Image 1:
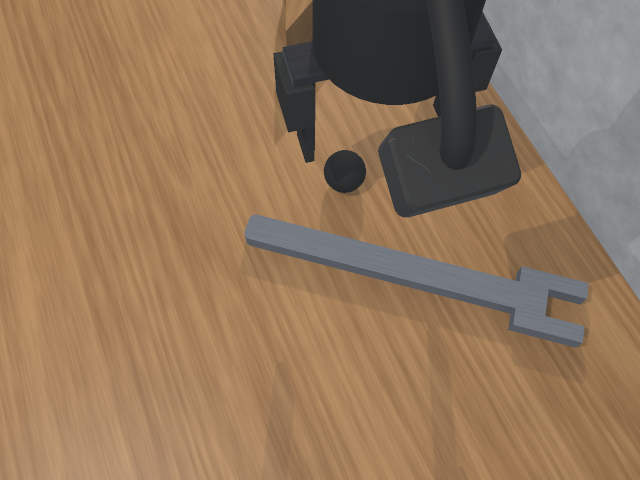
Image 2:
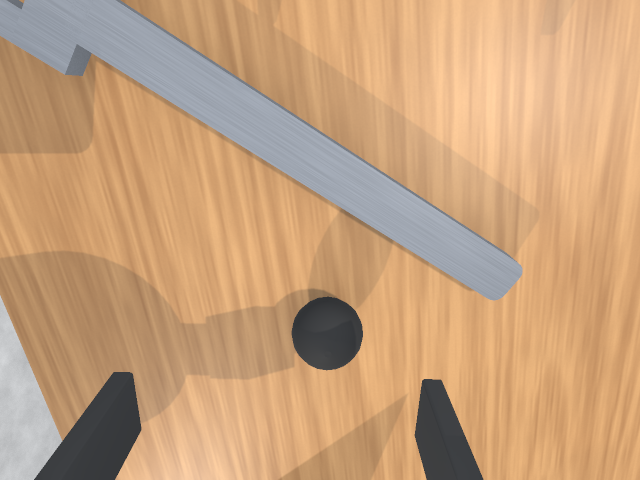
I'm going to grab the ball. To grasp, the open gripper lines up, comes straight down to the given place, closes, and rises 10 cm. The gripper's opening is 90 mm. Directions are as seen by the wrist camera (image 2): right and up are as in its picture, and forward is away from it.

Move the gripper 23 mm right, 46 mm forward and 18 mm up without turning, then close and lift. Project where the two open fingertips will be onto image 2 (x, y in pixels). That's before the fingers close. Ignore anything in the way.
(237, 318) and (443, 323)

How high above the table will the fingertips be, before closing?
18 mm

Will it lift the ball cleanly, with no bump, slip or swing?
Yes

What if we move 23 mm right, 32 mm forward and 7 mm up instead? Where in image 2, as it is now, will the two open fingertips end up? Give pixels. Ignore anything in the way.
(231, 352) and (455, 357)

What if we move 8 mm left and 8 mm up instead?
(113, 376) and (392, 382)

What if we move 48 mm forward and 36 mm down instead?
(187, 438) and (391, 443)

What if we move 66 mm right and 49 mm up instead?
(343, 249) and (620, 256)

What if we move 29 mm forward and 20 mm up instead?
(172, 320) and (399, 325)

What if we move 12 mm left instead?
(101, 399) and (379, 406)
